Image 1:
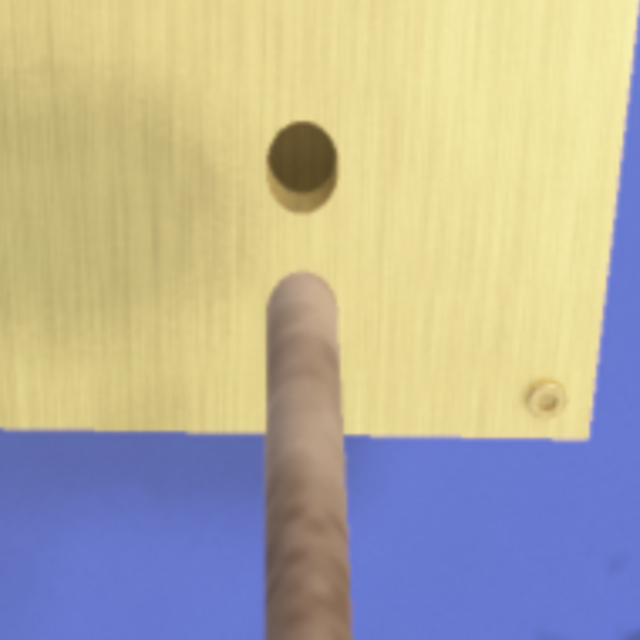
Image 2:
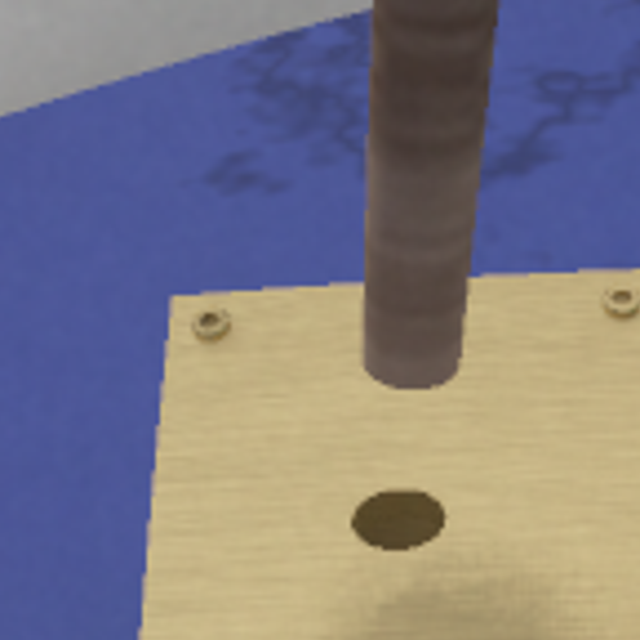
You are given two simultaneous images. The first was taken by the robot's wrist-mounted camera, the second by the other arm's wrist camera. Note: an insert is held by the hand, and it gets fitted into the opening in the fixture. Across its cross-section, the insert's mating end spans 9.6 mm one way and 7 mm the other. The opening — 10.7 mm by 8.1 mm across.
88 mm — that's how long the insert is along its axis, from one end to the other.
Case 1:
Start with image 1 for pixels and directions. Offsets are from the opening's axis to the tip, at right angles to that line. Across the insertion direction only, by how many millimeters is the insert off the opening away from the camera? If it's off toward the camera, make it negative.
+4 mm
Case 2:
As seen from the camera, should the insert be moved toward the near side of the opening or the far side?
near
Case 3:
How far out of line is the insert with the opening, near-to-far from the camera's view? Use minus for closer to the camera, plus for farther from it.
+4 mm
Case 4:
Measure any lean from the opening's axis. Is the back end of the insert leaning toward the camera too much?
No
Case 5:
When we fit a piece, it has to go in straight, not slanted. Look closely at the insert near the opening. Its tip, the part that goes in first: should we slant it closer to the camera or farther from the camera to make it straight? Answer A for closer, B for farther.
B
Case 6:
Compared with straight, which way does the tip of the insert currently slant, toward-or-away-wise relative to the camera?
Toward the camera
